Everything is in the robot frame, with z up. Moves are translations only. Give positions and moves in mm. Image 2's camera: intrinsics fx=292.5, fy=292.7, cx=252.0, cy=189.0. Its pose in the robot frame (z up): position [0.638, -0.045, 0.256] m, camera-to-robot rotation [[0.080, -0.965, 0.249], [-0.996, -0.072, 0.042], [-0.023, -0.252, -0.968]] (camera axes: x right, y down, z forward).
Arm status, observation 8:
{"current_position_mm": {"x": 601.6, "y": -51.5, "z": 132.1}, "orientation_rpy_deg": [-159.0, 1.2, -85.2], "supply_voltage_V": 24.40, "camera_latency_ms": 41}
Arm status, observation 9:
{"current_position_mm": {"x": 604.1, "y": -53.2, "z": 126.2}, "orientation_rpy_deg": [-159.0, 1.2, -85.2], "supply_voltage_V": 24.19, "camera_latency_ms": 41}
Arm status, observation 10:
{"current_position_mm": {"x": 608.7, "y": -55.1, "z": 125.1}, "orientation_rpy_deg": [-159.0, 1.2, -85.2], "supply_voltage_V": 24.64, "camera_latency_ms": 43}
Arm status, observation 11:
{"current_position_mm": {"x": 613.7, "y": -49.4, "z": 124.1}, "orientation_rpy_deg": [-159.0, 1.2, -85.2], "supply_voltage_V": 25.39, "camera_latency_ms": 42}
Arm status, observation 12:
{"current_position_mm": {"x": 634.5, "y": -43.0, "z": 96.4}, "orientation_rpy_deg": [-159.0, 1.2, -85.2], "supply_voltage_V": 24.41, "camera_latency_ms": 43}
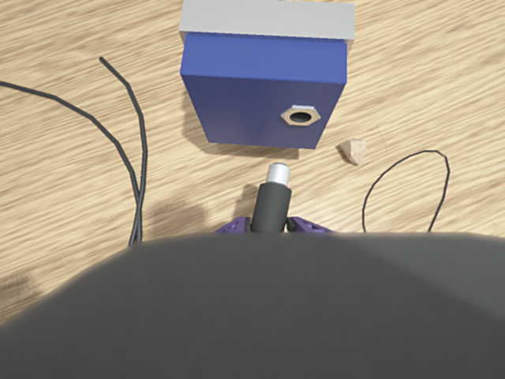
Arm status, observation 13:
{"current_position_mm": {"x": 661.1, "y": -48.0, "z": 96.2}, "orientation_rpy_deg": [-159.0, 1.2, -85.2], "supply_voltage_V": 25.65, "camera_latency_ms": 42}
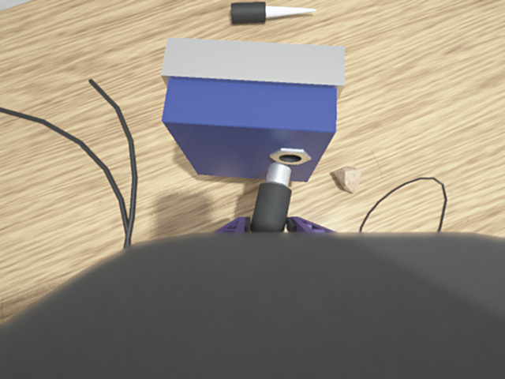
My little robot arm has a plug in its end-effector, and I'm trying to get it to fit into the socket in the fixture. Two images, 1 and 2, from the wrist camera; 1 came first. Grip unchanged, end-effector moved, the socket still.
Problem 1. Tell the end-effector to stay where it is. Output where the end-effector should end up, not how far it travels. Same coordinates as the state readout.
{"x": 661.1, "y": -48.0, "z": 96.2}
